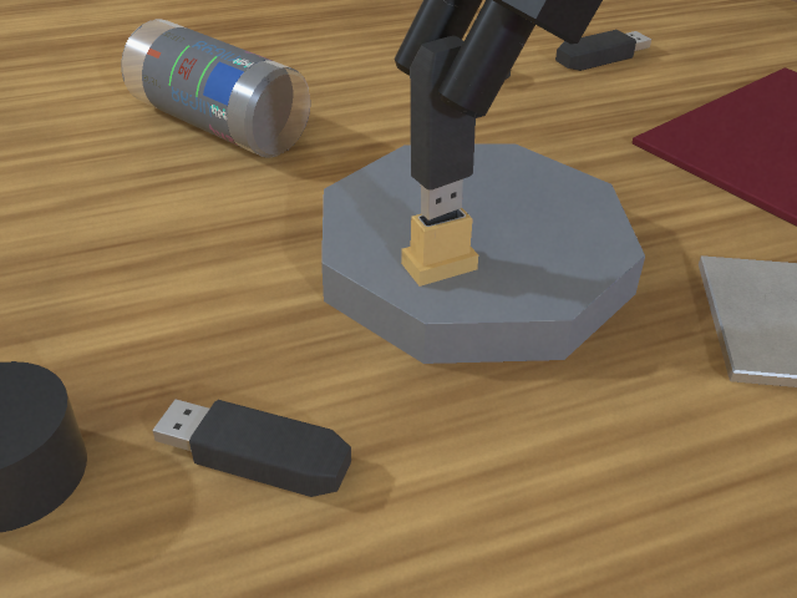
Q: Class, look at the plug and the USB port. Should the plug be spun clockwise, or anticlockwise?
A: clockwise
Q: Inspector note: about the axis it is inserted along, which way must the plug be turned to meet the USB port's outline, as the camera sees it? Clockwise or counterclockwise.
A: clockwise
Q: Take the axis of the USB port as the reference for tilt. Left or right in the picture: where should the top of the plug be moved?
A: Right
